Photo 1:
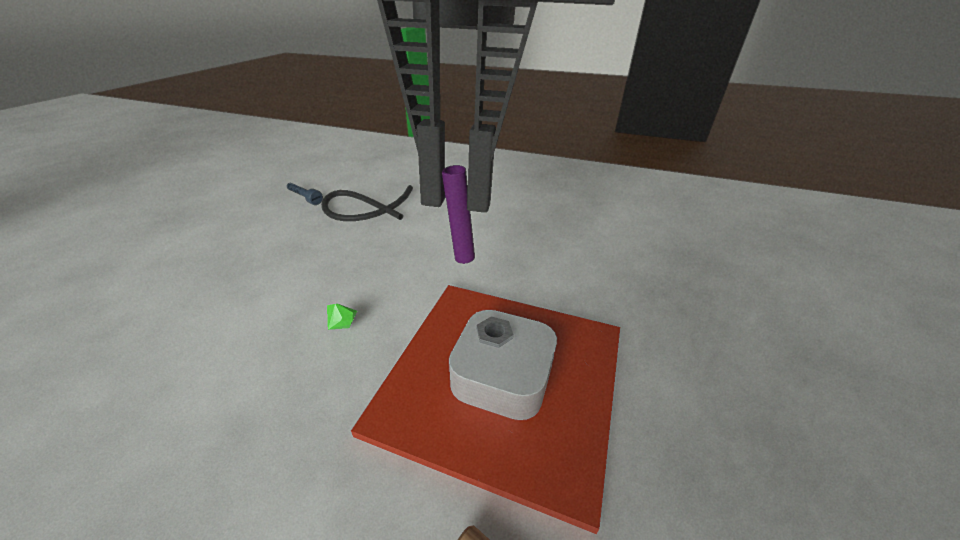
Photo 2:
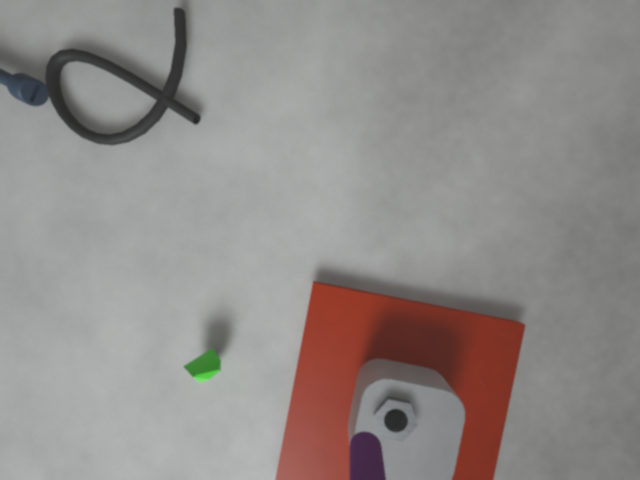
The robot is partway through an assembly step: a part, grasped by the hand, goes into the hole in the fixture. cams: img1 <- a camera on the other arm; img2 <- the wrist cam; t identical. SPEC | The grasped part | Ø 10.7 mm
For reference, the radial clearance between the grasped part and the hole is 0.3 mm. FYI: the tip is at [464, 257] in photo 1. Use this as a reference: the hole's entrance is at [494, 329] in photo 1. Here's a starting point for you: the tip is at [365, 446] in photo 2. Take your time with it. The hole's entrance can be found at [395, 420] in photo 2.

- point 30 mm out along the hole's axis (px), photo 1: [497, 287]
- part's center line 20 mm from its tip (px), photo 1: [460, 224]
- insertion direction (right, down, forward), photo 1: [0.01, 0.78, 0.63]
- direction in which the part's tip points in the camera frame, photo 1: [0.09, 0.76, 0.64]
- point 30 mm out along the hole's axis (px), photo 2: [416, 478]
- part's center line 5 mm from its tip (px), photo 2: [366, 459]
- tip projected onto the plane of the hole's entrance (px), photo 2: [355, 388]
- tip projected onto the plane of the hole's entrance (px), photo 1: [465, 307]

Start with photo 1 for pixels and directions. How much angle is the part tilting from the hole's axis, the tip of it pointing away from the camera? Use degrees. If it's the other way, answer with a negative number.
1

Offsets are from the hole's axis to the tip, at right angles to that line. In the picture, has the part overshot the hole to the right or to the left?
It has overshot to the left.

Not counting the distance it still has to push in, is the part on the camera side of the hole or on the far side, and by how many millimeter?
On the far side, 17.4 mm.

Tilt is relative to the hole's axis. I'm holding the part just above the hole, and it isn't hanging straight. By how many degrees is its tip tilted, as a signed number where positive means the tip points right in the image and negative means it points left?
5°

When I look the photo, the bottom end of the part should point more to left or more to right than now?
left

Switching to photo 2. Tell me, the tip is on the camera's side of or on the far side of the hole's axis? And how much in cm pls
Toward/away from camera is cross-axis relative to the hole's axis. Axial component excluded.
1.93 cm to the camera's side

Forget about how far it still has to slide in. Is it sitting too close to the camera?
Yes
